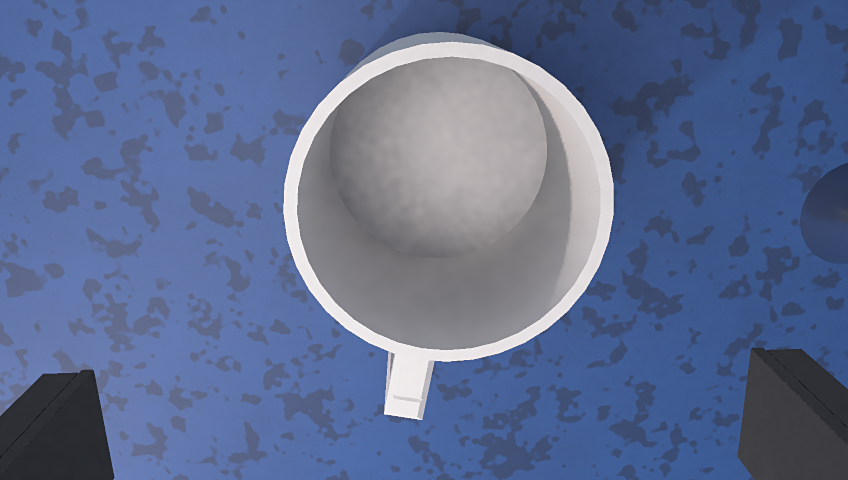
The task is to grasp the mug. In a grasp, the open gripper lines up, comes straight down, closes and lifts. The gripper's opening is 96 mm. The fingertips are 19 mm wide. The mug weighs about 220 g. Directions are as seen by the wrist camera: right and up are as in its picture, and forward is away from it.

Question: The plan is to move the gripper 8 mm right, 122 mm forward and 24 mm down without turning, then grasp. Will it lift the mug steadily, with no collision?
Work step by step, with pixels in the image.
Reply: Open fingertips: (300, 400) and (597, 390)
Their height above the table: 57 mm
Way in: clear.
The fingers overlap it by 12 mm from their tips.
Width at the pads: 12 mm
Once gripped, the pads press on it head-on.
Weight: about 220 g
Center of mass: (438, 190), 60 mm horizontally from the middle of where it's gripped
The pads can hold that.
Answer: Yes

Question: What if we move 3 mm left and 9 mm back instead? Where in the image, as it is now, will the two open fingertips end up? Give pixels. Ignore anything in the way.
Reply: (50, 441) and (747, 417)
